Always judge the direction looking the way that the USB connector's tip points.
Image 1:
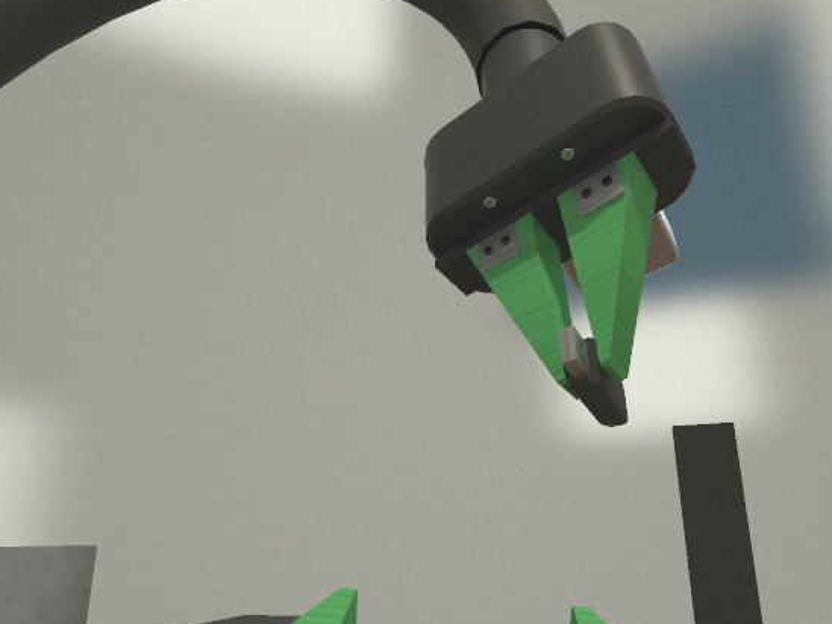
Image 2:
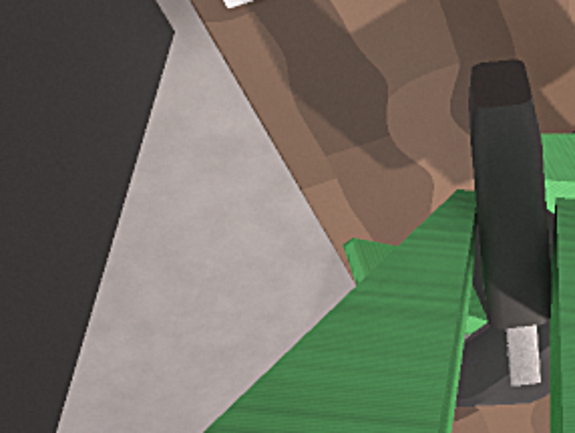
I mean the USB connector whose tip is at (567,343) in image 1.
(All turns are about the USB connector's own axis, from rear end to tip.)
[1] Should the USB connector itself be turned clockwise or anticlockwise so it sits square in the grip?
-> Clockwise
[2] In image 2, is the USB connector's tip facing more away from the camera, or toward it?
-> Away
